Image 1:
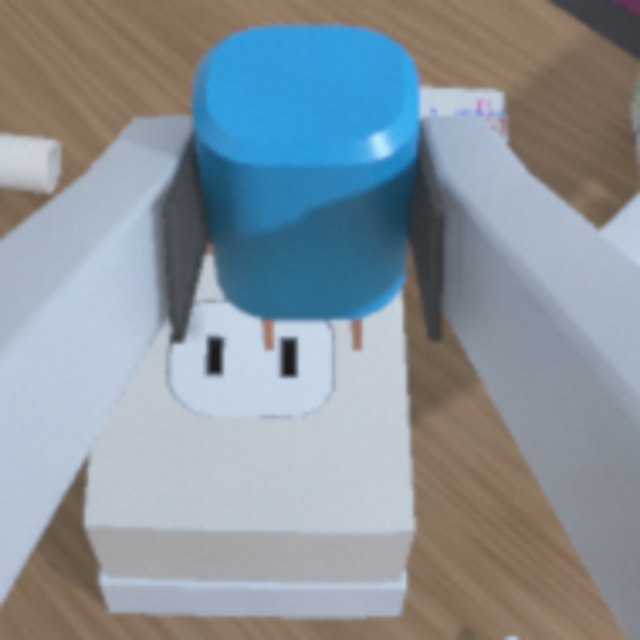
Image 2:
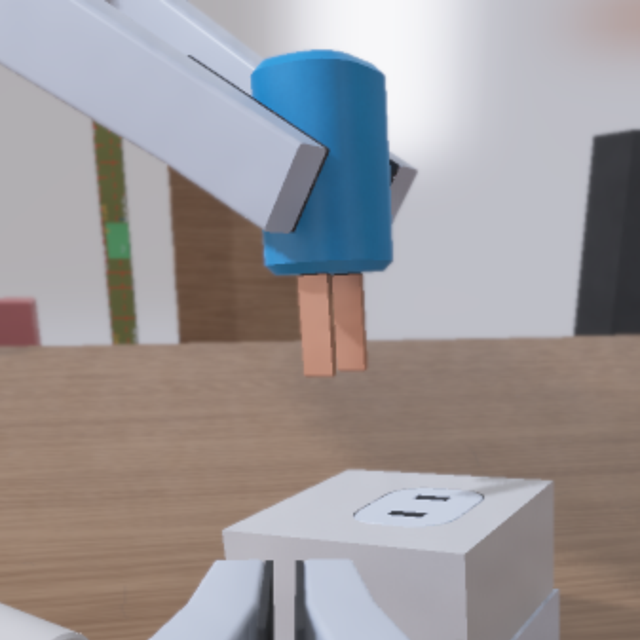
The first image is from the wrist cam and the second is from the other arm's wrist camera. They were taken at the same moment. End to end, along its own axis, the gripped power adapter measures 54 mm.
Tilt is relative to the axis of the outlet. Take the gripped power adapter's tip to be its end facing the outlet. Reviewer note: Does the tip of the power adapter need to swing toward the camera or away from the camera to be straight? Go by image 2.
The tip needs to swing 2.3° away from the camera.

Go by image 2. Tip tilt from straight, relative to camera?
2.3° toward the camera.

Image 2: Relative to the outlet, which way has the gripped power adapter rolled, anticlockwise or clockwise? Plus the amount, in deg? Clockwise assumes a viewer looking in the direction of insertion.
0.0°

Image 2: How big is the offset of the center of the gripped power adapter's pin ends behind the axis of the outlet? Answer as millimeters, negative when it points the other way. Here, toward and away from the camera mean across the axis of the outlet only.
-3.1

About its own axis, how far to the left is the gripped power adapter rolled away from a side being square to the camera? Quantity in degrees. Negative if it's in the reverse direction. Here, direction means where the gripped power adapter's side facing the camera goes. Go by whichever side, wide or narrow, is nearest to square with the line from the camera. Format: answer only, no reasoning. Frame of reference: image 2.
30.3

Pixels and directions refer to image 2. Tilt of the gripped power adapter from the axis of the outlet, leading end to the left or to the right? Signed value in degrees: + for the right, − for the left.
-1.1

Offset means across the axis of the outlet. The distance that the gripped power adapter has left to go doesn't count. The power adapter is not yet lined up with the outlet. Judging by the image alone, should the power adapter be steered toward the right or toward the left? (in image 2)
Toward the right

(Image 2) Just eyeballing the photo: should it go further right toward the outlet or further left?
It should go further right.

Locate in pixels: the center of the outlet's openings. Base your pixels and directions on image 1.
(251, 356)

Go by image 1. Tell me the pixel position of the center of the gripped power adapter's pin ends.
(313, 332)

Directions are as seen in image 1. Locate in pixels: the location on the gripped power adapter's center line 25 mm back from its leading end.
(309, 234)

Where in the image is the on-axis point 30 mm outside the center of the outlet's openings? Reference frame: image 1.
(248, 259)

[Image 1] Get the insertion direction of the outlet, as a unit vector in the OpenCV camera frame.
[-0.10, 0.65, 0.76]

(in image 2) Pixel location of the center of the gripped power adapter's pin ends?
(337, 373)

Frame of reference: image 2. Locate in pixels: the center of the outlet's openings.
(419, 505)

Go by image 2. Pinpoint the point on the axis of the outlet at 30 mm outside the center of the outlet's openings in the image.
(412, 361)

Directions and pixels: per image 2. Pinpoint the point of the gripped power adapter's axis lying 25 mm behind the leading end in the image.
(329, 239)

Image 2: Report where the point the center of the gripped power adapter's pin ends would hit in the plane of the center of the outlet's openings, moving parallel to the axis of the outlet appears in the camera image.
(348, 514)

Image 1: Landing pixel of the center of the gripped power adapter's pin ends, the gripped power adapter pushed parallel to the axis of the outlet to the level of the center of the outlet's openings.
(308, 419)
